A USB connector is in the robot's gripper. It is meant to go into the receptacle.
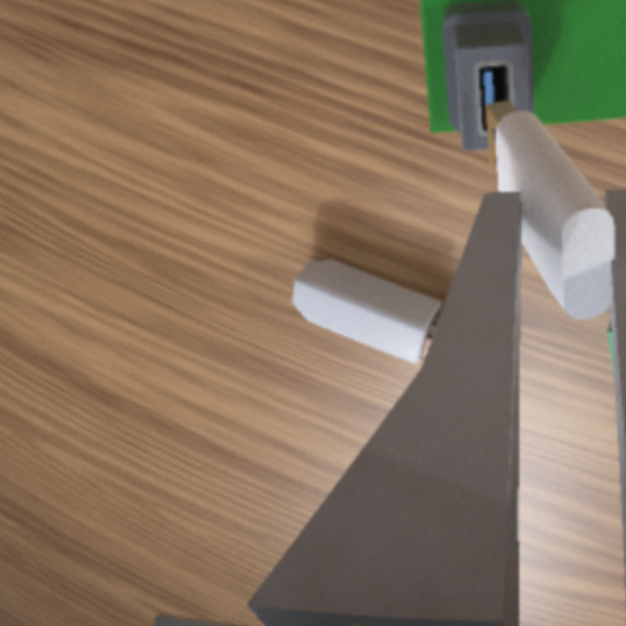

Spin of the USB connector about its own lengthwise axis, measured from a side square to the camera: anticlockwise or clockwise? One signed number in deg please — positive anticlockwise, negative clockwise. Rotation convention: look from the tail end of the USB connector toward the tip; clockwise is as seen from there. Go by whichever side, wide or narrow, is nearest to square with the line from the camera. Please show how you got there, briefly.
Across its tip, its midline runs from [487, 135] to [512, 131]
Square to the camera, that would run from [489, 140] to [510, 126]
So it's rolled about 27° clockwise
Answer: -27

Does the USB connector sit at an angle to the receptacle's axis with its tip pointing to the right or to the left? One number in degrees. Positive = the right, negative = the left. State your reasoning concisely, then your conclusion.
Tip at [499, 133]
30 mm back along its center line: [553, 213]
If it were straight, that would be at [516, 218]
The difference has a component of 36.8 px to the right
At about 6.82 px/mm, that's 36.8 / 6.82 = 5.4 mm
Its tail end leans asin(5.4 / 30) = 10° that way, so its tip points to the left
Answer: -10

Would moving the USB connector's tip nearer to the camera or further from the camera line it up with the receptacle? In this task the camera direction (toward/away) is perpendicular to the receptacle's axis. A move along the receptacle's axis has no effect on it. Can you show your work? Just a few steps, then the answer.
Tip at [499, 133], receptacle at [494, 98]
Gap along the axis ≈ 7.0 mm
Pushed straight in, it lands at [496, 117]
Its miss has a component of 18.8 px further from the camera
Scale that way ≈ 5.05 px/mm
Offset = 18.8 / 5.05 = 3.7 mm
Answer: nearer
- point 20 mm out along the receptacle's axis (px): [503, 145]
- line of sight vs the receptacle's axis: 23°
